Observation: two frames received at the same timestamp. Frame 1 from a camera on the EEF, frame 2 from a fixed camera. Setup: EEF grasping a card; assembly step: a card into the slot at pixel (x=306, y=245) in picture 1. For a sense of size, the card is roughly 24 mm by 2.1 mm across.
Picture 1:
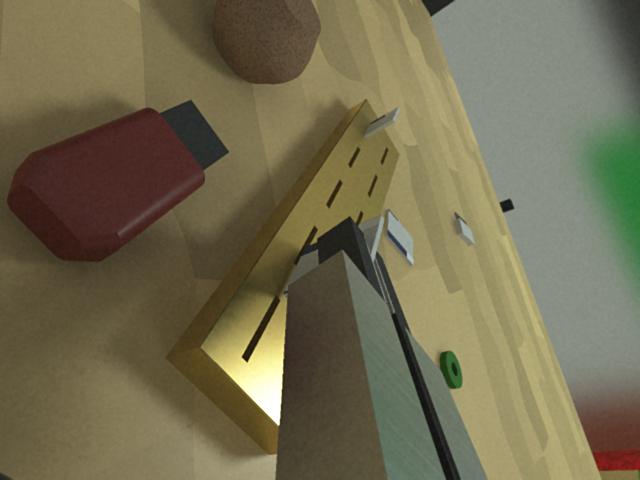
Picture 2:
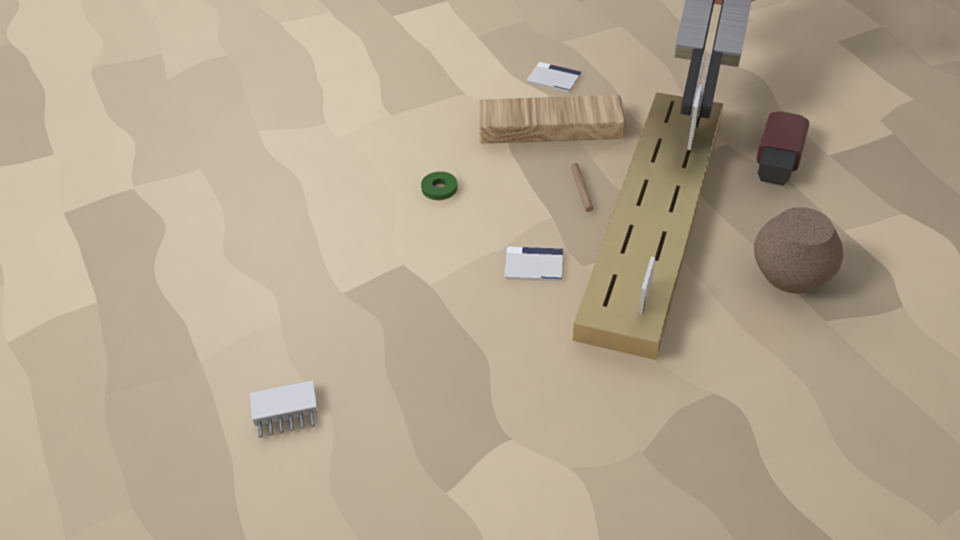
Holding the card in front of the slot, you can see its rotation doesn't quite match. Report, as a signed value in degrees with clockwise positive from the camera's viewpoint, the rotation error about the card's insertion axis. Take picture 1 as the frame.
-3 degrees
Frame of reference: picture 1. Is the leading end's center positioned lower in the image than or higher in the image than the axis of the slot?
lower
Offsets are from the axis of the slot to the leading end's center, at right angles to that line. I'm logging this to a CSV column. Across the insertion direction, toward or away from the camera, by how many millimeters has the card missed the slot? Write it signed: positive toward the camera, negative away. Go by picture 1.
14.0
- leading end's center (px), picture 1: (296, 271)
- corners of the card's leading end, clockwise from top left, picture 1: (305, 247), (308, 251), (286, 299), (282, 294)
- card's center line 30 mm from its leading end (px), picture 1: (371, 241)
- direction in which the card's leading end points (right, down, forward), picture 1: [-0.77, 0.33, 0.54]
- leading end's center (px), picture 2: (691, 138)
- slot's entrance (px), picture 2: (687, 155)
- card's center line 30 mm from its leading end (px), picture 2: (697, 98)
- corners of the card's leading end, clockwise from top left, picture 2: (692, 126), (695, 127), (690, 150), (687, 149)
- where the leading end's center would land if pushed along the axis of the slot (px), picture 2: (691, 140)
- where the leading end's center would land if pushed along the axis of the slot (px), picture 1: (293, 272)
